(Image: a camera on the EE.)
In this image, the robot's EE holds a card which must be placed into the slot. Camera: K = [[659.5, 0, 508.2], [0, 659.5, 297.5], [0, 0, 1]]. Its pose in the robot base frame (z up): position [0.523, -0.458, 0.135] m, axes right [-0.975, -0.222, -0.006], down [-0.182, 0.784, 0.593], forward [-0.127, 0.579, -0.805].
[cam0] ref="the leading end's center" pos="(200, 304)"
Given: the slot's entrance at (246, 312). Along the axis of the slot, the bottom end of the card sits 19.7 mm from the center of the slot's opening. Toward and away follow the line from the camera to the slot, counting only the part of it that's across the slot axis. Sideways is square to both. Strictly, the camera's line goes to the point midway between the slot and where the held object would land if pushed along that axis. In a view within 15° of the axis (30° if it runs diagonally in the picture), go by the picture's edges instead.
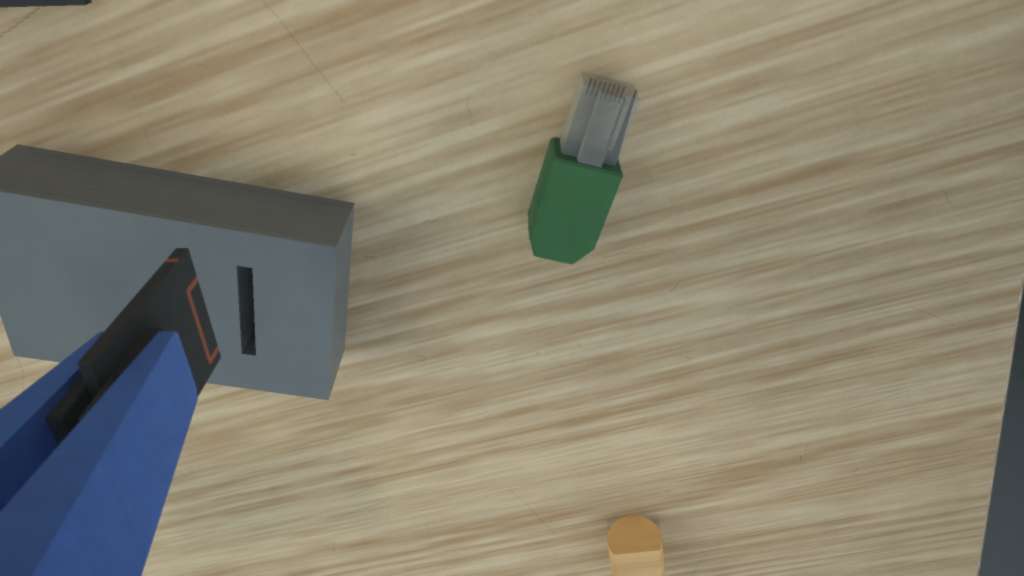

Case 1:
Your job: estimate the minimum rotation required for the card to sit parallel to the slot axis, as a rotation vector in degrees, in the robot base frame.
[-3, 0, 0]
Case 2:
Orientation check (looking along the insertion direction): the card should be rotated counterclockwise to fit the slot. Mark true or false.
False
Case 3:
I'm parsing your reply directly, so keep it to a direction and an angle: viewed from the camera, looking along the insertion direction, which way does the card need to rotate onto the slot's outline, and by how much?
clockwise 11.0°
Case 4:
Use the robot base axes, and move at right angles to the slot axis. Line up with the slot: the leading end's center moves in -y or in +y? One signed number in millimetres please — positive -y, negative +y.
-17
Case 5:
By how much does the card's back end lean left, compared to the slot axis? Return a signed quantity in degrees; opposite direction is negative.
1.4
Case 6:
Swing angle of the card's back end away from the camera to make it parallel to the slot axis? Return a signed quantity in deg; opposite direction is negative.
2.8
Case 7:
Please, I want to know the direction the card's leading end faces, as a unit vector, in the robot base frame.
[0.00, 0.05, -1.00]
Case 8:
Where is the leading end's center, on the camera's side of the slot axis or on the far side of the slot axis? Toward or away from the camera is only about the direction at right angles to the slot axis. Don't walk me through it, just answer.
camera's side
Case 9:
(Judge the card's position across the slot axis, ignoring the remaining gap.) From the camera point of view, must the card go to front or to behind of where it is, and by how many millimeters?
To behind, 15 mm
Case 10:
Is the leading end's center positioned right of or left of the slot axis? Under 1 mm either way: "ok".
left
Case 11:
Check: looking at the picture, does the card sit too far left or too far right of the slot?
Too far left
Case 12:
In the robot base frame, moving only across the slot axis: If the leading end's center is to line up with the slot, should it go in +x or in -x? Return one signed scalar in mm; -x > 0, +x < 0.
2
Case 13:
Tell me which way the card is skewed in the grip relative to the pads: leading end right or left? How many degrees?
0.0 degrees
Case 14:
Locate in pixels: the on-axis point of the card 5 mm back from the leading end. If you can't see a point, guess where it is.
(189, 320)
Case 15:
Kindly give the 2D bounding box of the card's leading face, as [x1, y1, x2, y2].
[176, 247, 221, 356]
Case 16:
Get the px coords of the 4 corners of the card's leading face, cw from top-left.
(176, 247), (188, 247), (221, 356), (210, 356)
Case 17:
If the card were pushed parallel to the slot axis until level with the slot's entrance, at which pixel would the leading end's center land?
(236, 247)
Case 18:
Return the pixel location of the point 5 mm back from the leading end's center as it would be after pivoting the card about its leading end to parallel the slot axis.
(189, 321)
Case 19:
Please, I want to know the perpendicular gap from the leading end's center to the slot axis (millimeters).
17 mm
